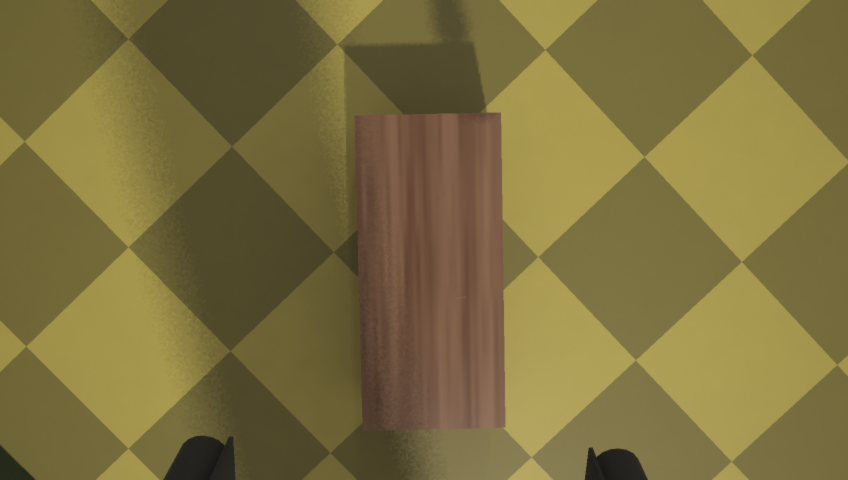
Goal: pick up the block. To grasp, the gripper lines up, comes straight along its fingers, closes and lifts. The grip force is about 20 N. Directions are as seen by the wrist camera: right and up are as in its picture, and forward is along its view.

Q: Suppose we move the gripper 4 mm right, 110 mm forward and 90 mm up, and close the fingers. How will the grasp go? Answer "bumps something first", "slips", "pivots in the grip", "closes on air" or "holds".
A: holds
